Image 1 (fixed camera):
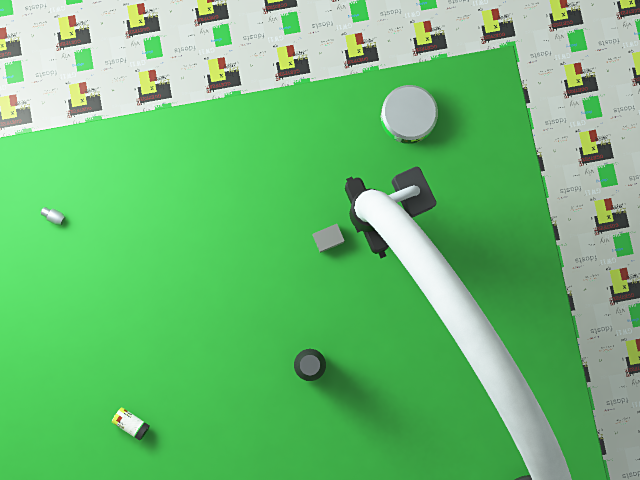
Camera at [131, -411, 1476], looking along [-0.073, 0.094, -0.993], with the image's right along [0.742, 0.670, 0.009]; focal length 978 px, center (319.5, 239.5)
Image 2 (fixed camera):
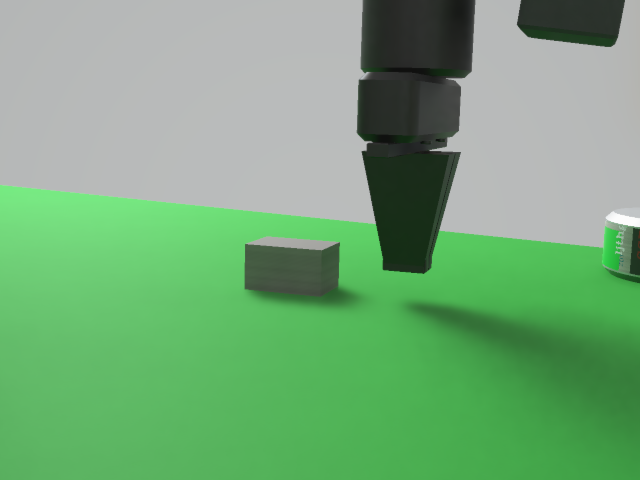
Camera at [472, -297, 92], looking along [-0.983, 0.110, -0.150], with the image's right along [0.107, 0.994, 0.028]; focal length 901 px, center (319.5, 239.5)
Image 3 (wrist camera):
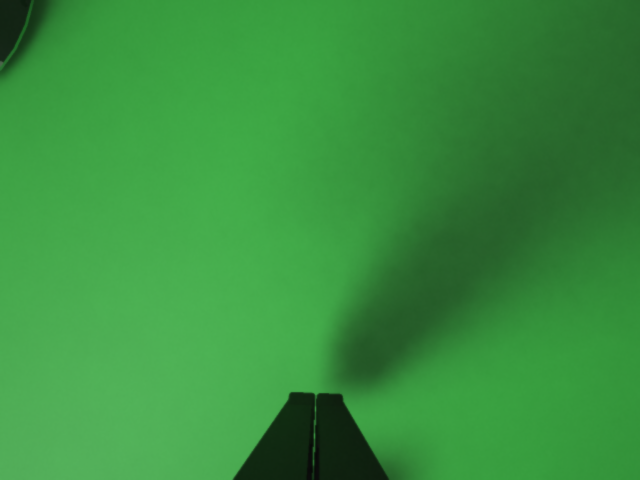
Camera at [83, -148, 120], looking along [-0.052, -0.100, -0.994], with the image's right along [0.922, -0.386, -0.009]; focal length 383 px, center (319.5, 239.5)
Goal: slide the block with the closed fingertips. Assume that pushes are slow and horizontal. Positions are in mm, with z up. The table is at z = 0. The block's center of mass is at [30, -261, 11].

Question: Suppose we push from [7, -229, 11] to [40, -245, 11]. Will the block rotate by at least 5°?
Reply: Yes.
